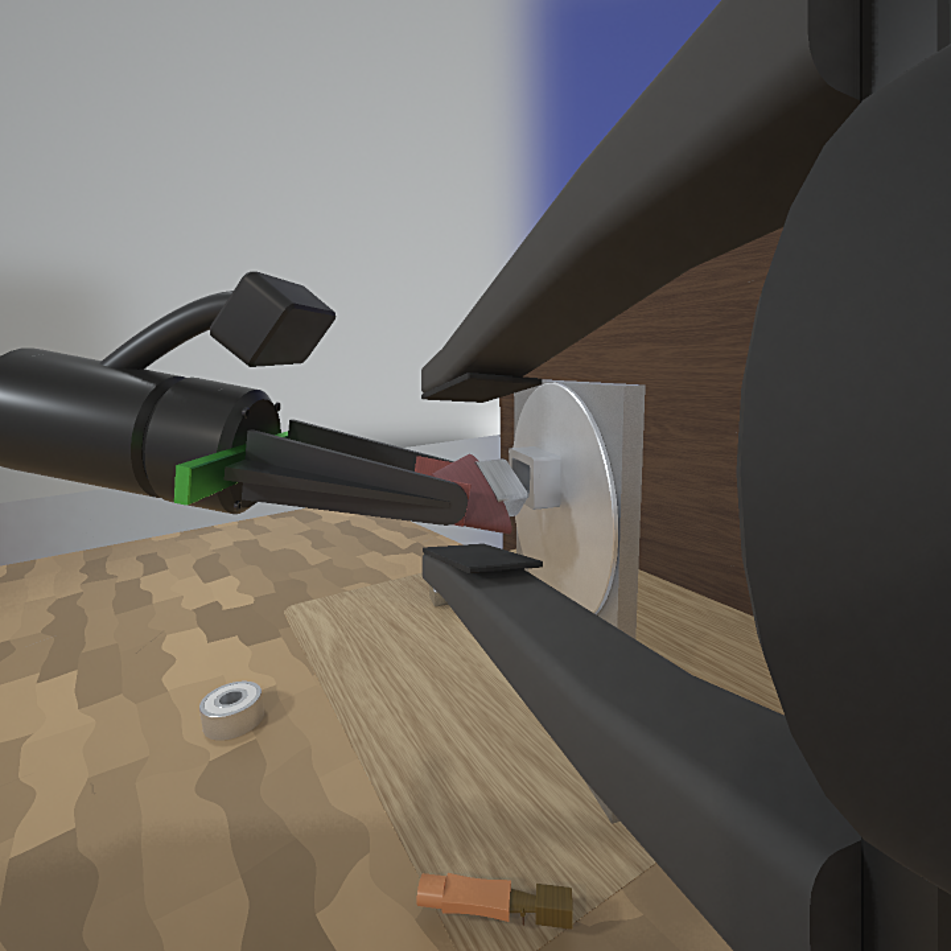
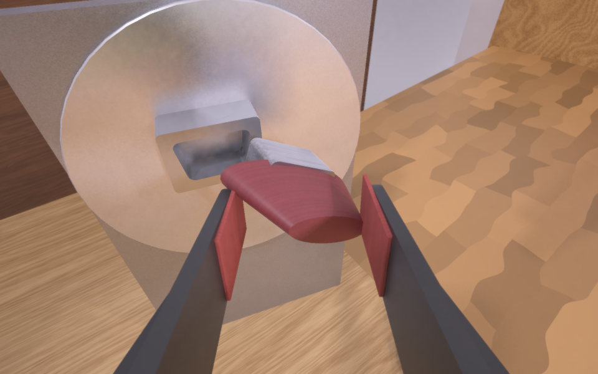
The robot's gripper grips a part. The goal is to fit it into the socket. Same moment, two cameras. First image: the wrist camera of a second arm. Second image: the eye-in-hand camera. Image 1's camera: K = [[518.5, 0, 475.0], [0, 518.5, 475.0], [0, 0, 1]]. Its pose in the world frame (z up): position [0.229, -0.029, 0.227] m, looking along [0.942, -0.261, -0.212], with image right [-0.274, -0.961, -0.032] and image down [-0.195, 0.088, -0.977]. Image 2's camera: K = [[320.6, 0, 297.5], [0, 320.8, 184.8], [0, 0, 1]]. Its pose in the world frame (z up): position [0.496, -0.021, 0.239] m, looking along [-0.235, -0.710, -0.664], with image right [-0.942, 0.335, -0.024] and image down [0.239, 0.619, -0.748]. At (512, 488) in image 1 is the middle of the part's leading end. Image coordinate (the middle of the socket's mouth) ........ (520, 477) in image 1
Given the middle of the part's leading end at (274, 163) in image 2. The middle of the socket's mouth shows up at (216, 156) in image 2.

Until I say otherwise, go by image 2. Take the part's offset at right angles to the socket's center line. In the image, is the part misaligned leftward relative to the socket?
No
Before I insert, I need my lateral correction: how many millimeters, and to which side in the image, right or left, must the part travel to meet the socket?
20 mm, left
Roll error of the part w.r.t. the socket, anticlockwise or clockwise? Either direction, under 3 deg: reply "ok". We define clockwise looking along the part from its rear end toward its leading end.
Clockwise
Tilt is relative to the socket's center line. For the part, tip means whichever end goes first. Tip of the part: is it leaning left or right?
Left.
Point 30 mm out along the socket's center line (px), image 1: (468, 482)
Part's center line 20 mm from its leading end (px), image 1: (477, 493)
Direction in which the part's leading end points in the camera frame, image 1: [0.90, -0.11, 0.42]
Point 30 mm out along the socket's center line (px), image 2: (230, 207)
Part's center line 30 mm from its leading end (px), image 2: (315, 211)
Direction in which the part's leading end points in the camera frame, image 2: [-0.49, -0.56, 0.66]
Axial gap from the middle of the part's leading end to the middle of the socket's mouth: 12 mm
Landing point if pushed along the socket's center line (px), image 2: (265, 146)
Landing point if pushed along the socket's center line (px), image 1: (534, 486)
